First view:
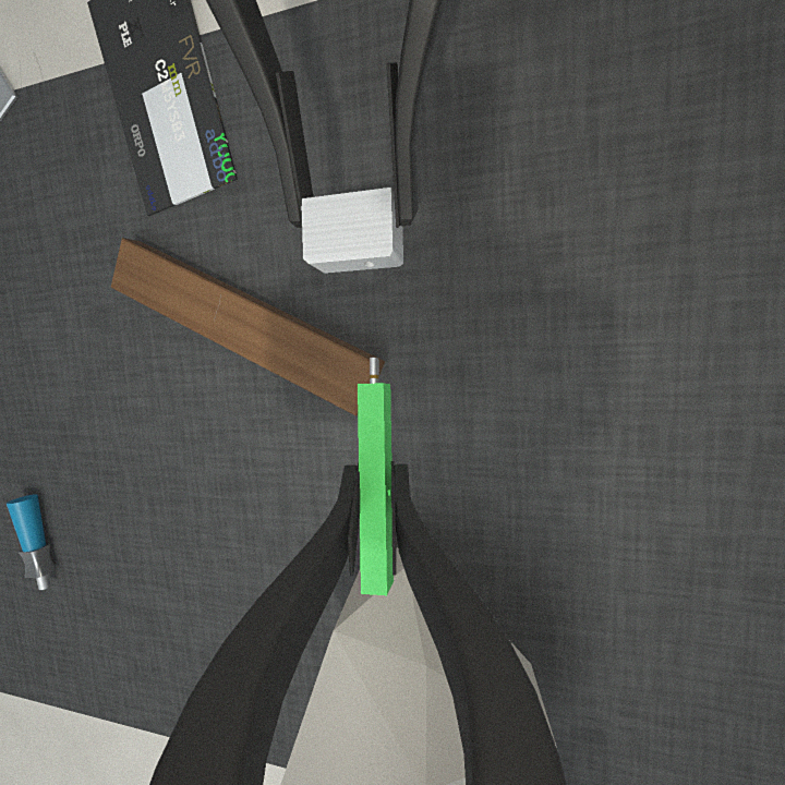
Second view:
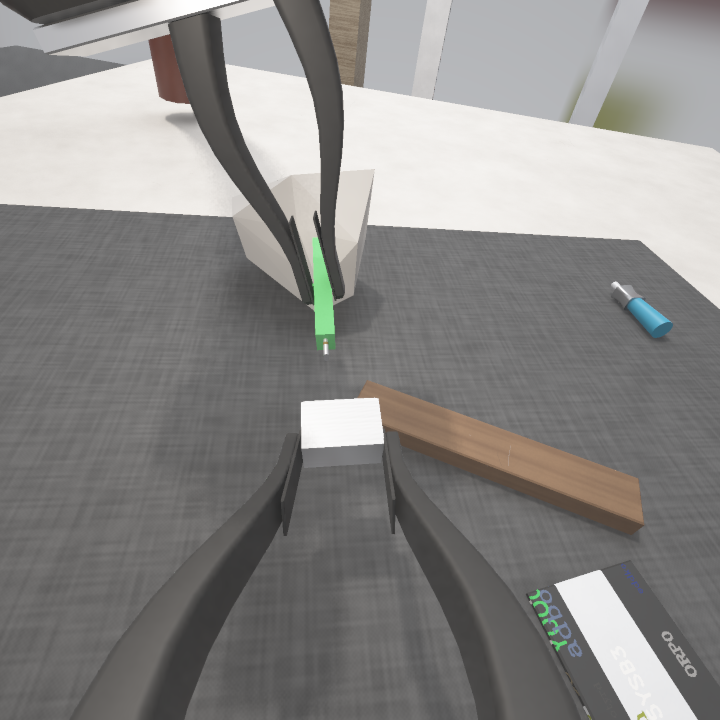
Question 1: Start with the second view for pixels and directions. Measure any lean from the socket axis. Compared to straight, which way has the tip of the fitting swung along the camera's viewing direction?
Away from the camera
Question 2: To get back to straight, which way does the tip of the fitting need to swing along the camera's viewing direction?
Toward the camera
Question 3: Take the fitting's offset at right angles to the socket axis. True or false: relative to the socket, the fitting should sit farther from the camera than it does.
False
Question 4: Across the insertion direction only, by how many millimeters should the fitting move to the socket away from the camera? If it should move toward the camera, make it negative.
-4 mm
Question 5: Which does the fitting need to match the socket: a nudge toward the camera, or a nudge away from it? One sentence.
It needs a nudge toward the camera.
